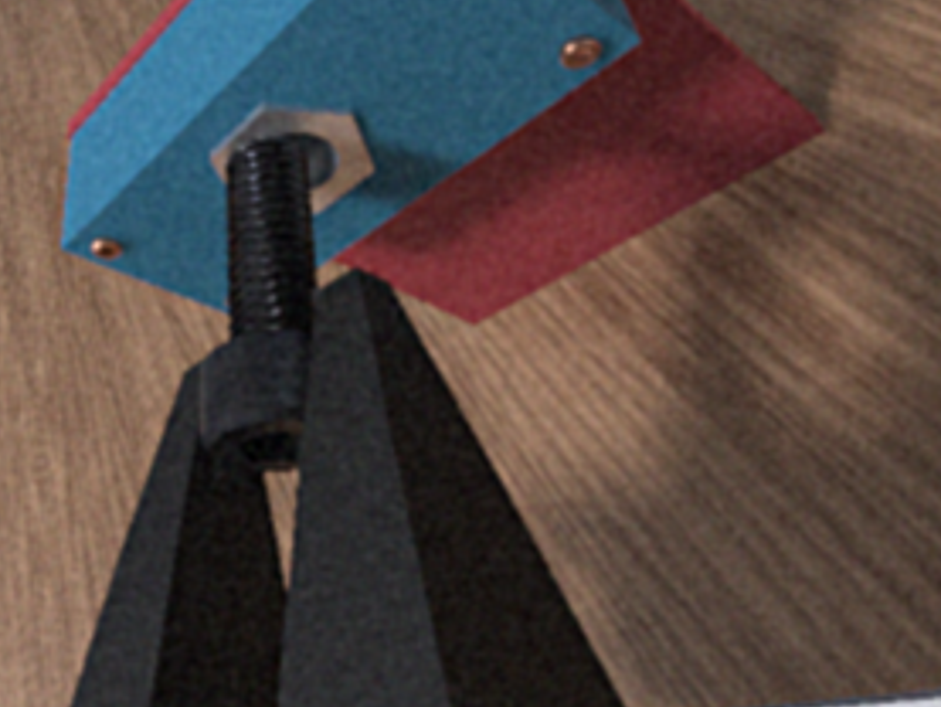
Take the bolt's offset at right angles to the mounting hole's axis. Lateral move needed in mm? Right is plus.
3.7 mm

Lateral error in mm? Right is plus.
-3.7 mm

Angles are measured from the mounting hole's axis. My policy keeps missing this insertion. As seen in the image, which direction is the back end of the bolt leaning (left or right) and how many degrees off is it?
Left, 2 degrees

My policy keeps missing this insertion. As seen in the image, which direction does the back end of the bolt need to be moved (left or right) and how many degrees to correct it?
Right, 2 degrees

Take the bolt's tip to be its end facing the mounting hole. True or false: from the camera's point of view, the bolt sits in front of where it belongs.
True

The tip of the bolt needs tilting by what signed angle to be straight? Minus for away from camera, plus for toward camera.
-3°
